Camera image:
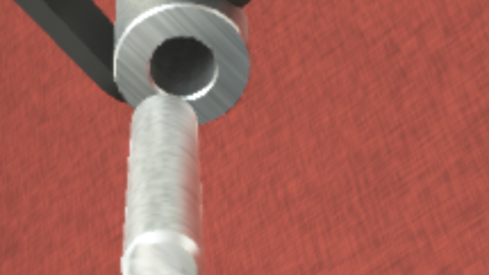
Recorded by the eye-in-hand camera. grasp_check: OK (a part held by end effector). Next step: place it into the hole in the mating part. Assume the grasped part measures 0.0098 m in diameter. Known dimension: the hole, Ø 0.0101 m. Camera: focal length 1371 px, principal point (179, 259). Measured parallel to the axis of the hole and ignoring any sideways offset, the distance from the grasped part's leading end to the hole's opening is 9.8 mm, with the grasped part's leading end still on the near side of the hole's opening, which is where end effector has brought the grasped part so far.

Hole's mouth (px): (182, 68)
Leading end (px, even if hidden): (164, 122)
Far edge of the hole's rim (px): (183, 97)
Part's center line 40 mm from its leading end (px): (163, 240)
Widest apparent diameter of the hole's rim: 66 px
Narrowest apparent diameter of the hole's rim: 59 px
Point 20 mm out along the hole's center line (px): (185, 134)
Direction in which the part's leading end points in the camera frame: [-0.01, -0.45, 0.89]
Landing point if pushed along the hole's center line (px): (164, 91)

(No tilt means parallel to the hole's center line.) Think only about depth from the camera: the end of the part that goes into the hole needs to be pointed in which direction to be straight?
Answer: Toward the camera

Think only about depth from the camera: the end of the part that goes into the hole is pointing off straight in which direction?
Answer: Away from the camera

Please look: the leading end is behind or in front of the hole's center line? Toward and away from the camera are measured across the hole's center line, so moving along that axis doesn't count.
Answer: Behind

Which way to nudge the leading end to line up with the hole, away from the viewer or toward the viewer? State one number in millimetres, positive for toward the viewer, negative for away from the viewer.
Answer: 3.8

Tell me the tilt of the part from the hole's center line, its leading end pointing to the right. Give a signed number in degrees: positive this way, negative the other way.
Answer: 0
